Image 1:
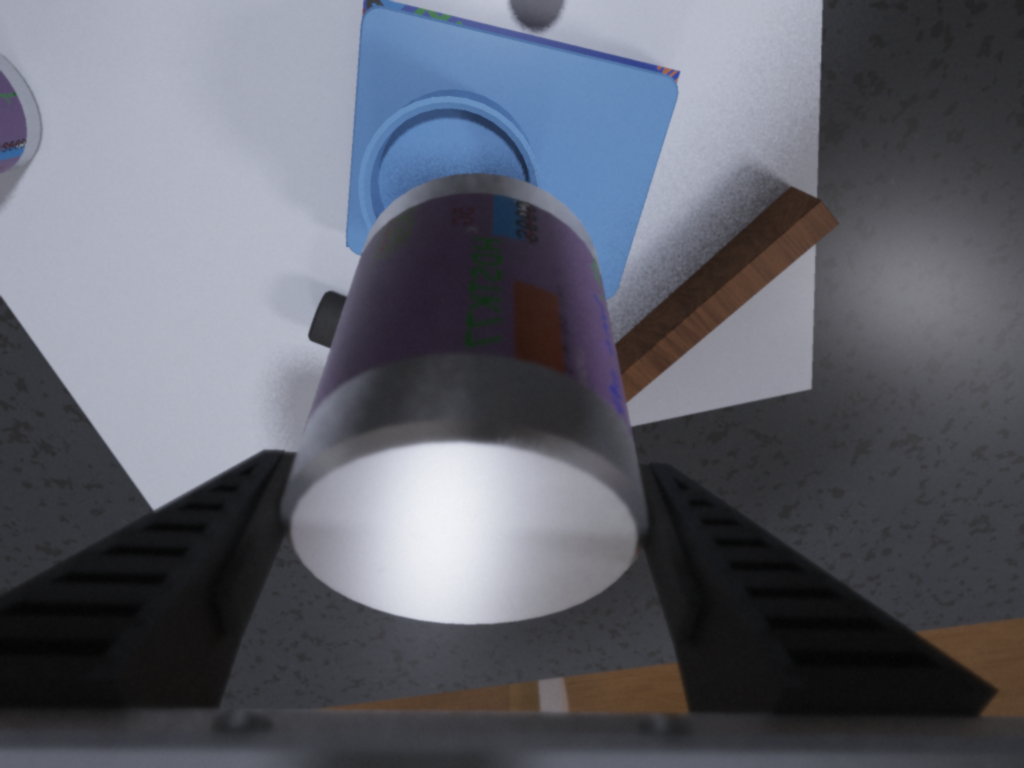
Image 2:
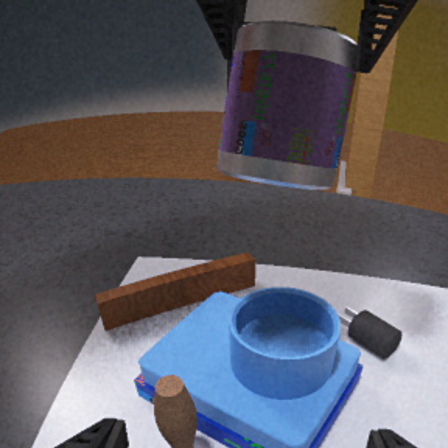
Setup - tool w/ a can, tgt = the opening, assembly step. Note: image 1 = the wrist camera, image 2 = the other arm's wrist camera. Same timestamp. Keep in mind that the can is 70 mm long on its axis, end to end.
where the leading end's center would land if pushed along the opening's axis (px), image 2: [267, 313]
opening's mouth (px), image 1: [451, 198]
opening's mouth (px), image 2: [285, 319]
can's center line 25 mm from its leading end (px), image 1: [477, 352]
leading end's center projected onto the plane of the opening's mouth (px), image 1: [483, 200]
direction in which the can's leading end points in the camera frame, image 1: [0.00, -0.71, 0.71]
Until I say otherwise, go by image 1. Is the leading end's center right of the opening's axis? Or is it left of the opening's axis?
right
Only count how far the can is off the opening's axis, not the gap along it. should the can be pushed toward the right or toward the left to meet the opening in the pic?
toward the left
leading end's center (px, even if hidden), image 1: [481, 281]
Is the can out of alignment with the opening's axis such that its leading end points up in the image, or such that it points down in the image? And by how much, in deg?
15° up
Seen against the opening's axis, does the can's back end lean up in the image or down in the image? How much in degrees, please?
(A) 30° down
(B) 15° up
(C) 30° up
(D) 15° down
D
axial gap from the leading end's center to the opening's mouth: 83.6 mm
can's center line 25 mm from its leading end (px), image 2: [283, 127]
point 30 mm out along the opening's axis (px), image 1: [446, 219]
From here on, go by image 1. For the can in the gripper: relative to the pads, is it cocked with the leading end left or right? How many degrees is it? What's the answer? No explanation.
1° right
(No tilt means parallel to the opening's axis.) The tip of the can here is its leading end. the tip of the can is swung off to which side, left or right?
right
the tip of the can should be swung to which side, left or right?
left
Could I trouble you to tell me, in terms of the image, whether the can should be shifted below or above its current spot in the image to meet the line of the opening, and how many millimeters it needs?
Above, 1.0 mm
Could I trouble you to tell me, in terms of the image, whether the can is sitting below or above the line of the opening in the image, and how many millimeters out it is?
Below, 1.0 mm
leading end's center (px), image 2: [274, 178]
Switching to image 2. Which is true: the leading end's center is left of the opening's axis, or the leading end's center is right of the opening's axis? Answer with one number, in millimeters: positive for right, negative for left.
-10.7
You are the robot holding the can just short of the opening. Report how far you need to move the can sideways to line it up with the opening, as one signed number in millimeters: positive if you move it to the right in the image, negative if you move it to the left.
+10.7 mm
